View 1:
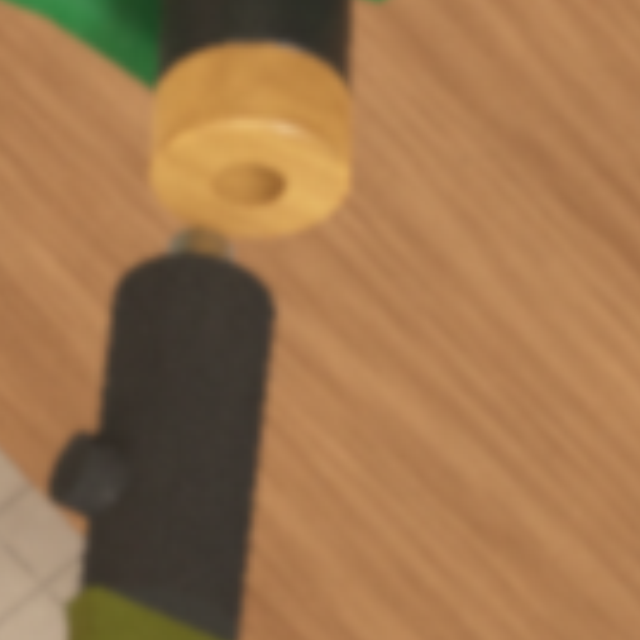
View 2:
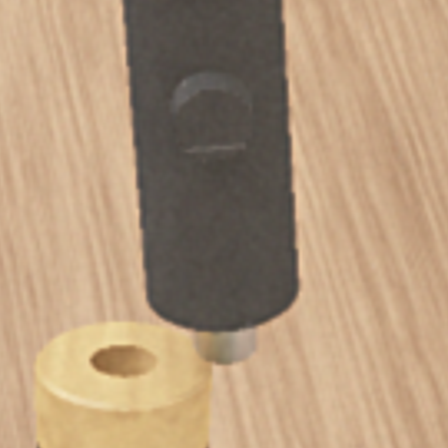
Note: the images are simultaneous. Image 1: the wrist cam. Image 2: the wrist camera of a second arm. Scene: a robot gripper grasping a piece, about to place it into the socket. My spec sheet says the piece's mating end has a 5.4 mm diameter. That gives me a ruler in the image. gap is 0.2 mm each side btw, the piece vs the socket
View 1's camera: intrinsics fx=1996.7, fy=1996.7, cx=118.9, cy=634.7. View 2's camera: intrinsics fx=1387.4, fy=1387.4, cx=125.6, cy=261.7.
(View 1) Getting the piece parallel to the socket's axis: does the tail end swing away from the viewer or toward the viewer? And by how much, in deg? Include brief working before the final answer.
If it were straight, the piece would be seen about 57° from end-on
It's seen about 48° from end-on
Its tail end leans 57 - 48 = 9° toward the viewer, so its tip points away from the viewer
=> away, 9°
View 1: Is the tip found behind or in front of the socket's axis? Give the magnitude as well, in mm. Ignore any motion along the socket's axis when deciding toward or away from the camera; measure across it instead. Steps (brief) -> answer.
View 1: tip at (200,249), socket at (249,184)
View 2: tip at (226,346), socket at (123,360)
Let g be the gap along the axis, d the offset away from view 1's camera, and s the offset to the right in view 1
s ≈ -3.5 mm
In view 1 it looks 5.1 mm out along the axis: 0.82 g + 0.57 d + 0.01 s = 5.1
In view 2 it looks 8.8 mm across the axis (right is positive): 0.83 d - 0.56 s = 8.8
Solving: g = 0.5 mm, d = 8.2 mm
=> behind, 8.2 mm
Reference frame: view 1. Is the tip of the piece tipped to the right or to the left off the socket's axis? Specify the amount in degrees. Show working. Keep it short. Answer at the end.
Tip at (200,249)
30 mm back along its center line: (164,564)
If it were straight, that would be at (182,597)
The difference has a component of 18.4 px to the left
At about 13.73 px/mm, that's 18.4 / 13.73 = 1.3 mm
Its tail end leans asin(1.3 / 30) = 2° that way, so its tip points to the right
=> right, 2°
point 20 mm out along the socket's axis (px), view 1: (239,419)
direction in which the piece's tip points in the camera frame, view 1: [0.11, -0.85, 0.51]
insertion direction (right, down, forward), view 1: [0.06, -0.93, 0.37]
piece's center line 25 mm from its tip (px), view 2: (207,80)
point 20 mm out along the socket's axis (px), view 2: (127,137)
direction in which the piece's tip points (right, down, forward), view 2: [0.09, 0.84, 0.53]
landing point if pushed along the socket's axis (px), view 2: (226,352)
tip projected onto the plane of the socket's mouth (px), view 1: (200,243)
